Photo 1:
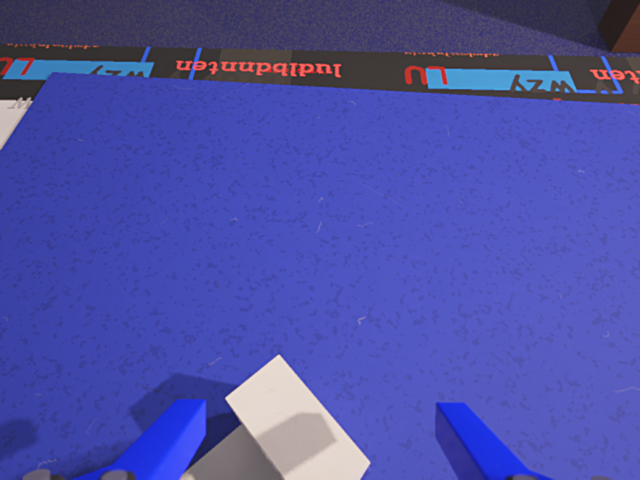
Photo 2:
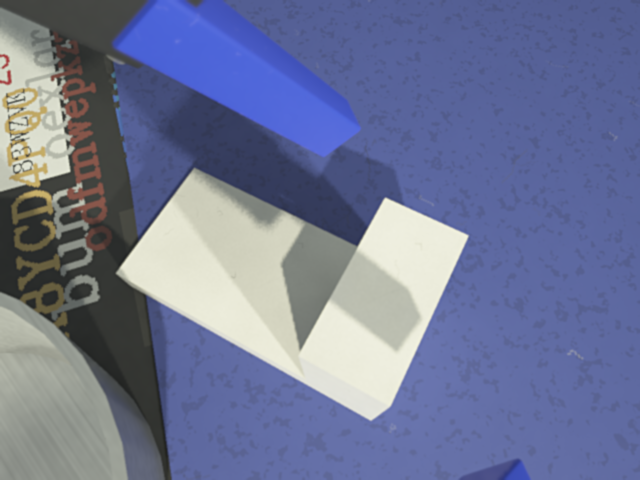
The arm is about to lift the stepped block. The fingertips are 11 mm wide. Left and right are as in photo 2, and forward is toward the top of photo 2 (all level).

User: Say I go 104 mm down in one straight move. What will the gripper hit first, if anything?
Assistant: The stepped block
